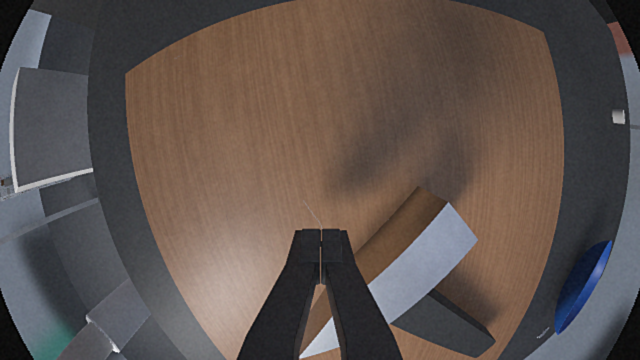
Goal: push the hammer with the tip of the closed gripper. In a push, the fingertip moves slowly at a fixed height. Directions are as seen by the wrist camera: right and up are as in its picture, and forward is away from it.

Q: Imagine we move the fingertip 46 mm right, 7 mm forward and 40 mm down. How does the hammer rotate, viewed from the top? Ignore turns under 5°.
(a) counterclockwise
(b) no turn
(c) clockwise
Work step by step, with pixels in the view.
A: The push goes from (321, 241) to (403, 301).
In the view, it goes mostly right.
The center of mass is at (391, 285). Projected to the push's height, it's at (396, 295).
The push's line passes through the center of mass.
Pushing right, through the center of mass, slides it with almost no turn.
Answer: b

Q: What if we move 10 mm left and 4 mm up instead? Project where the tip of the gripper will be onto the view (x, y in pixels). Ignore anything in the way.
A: (297, 232)

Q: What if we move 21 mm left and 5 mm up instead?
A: (272, 230)
